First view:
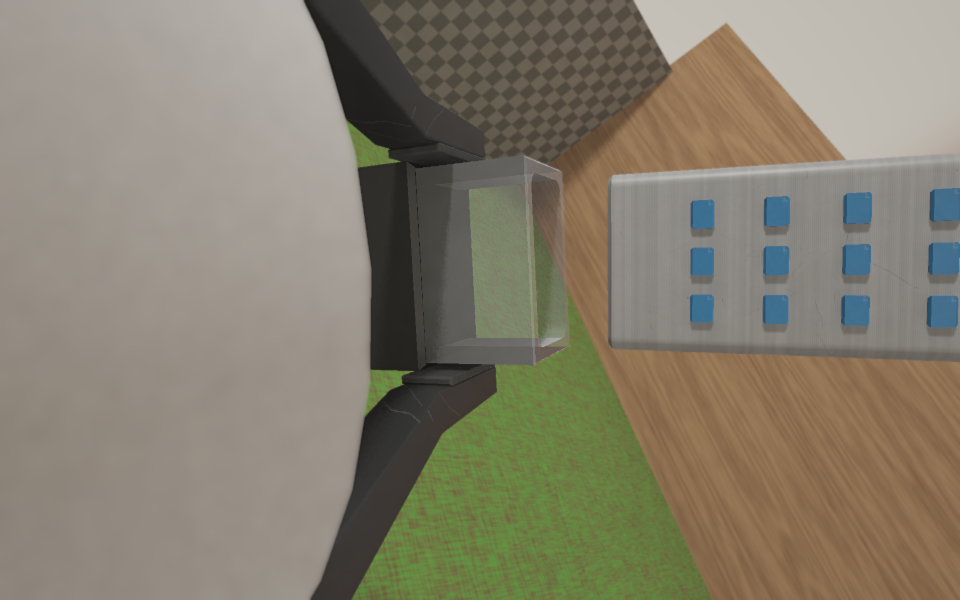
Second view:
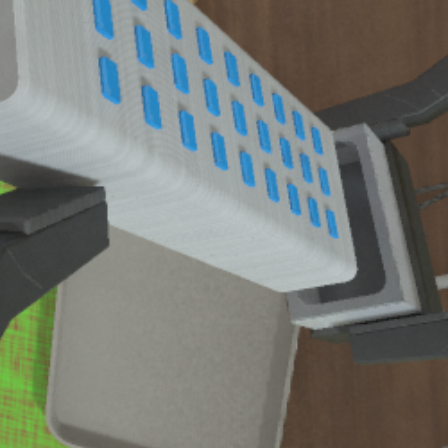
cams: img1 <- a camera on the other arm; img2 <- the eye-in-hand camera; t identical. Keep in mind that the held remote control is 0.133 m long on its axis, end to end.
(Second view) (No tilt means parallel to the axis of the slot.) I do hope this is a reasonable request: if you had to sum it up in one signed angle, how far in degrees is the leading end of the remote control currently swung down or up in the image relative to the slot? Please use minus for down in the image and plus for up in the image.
-2°

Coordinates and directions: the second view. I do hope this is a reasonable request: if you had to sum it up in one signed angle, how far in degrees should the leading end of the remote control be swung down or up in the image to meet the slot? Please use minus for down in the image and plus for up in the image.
+2°

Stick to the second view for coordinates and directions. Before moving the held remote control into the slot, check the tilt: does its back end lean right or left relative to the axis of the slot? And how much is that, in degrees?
left, 3 deg

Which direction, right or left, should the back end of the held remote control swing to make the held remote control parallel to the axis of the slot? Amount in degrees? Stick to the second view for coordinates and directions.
right, 3 deg

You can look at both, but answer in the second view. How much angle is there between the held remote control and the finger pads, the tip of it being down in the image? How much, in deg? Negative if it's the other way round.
21

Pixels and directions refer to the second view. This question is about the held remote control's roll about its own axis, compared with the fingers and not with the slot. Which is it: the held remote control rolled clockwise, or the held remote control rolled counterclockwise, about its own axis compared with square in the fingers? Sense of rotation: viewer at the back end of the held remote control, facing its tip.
counterclockwise

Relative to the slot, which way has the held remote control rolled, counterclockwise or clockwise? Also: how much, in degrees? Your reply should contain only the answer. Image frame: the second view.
clockwise, 1 deg
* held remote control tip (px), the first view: [614, 262]
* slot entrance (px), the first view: [550, 260]
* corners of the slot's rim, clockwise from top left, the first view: [530, 171], [559, 181], [566, 336], [538, 349]
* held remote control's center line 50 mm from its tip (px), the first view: [904, 259]
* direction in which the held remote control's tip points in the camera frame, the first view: [-0.94, -0.01, 0.35]
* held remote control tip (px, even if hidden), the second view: [302, 208]
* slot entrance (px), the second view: [327, 221]
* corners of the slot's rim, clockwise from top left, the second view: [270, 156], [355, 136], [389, 291], [299, 307]
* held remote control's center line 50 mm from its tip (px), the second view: [216, 153]
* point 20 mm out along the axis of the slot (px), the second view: [305, 206]
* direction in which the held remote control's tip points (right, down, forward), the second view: [0.48, 0.30, 0.83]
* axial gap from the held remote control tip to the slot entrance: 13.0 mm
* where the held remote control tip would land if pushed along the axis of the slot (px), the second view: [316, 217]
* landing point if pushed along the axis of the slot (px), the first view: [553, 265]

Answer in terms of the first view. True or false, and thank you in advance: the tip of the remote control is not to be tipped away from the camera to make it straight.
False

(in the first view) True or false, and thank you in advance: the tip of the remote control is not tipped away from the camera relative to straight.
True

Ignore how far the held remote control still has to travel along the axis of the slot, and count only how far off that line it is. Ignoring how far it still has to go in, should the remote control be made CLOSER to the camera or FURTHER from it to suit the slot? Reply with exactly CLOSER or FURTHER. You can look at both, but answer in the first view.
CLOSER
